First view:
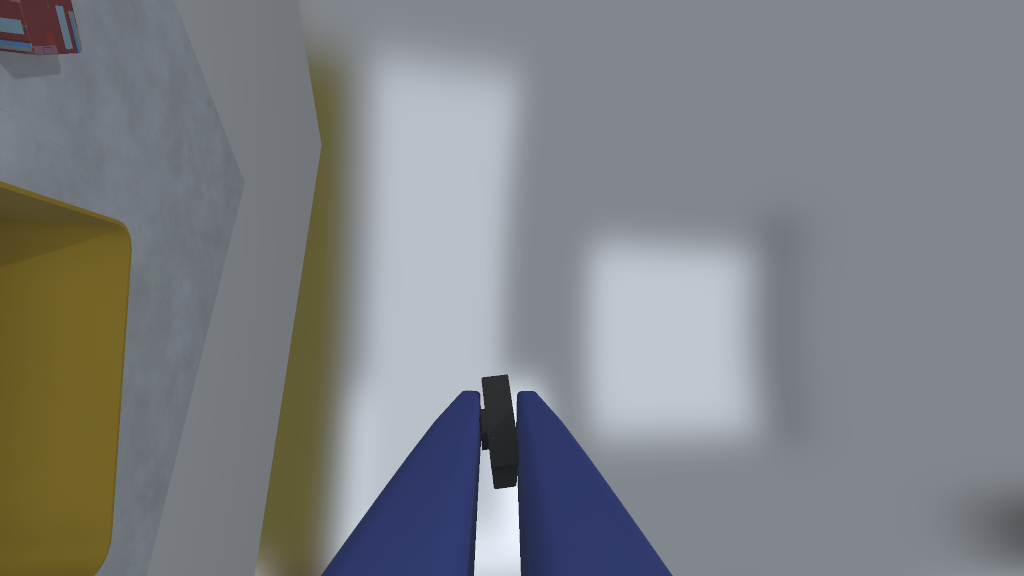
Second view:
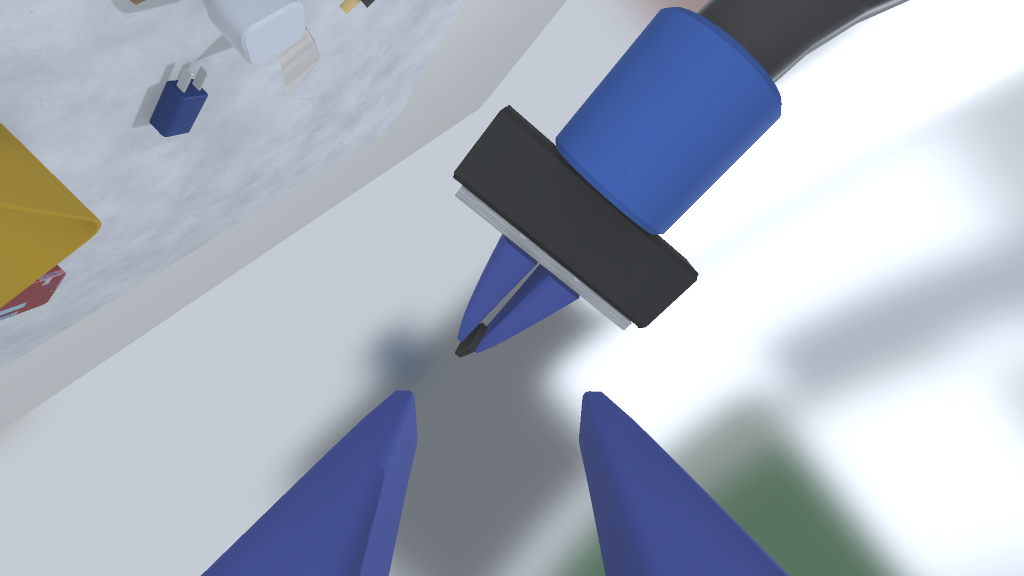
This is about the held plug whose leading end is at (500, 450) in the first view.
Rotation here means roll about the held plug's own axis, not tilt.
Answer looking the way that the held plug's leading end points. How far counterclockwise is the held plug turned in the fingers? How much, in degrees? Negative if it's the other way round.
+7
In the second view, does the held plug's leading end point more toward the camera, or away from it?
toward
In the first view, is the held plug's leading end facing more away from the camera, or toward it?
away
